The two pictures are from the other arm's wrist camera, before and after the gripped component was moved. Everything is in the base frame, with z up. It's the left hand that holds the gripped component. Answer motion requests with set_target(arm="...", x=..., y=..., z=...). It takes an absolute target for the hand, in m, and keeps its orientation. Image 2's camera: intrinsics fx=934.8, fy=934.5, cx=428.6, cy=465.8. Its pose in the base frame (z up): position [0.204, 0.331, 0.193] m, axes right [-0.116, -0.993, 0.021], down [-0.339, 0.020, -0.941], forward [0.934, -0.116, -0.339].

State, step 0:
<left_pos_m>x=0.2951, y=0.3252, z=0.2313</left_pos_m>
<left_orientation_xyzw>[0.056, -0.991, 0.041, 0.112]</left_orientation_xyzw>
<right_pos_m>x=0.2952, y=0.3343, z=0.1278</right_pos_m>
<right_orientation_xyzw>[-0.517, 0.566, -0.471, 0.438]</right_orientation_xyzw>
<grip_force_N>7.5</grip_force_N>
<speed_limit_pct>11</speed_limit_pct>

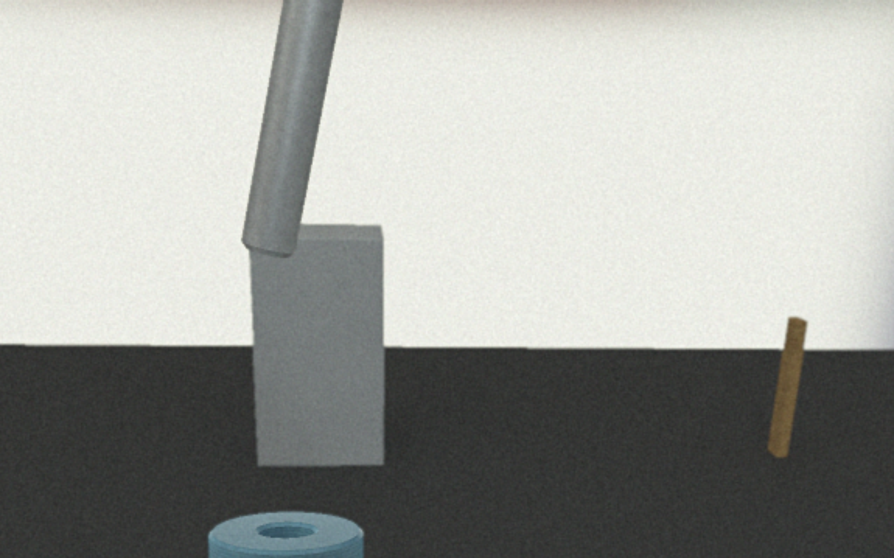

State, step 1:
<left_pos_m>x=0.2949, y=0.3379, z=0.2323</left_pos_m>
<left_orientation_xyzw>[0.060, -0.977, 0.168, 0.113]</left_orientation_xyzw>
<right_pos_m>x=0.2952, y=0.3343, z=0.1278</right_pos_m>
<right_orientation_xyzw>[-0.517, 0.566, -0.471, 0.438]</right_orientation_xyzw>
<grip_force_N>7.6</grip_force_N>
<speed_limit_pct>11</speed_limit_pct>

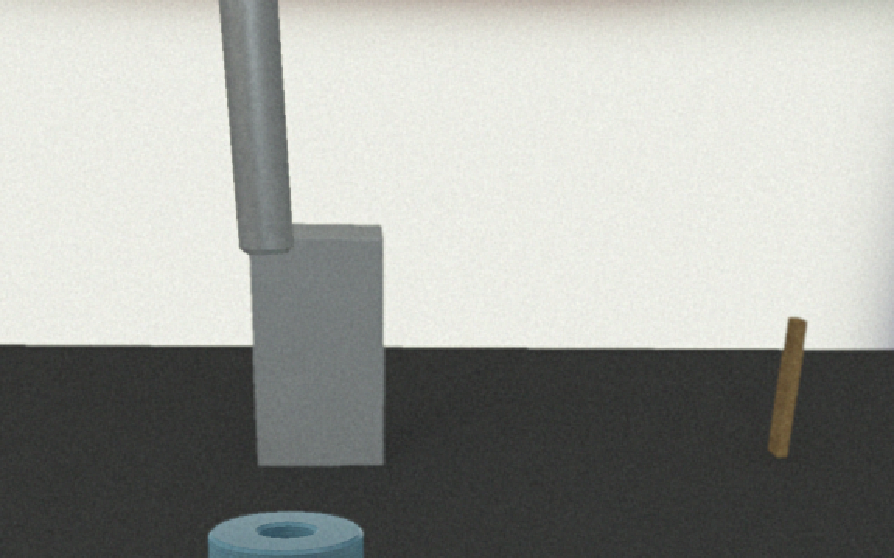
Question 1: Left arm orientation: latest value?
[0.060, -0.977, 0.168, 0.113]

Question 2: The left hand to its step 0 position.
set_target(arm="left", x=0.2951, y=0.3252, z=0.2313)
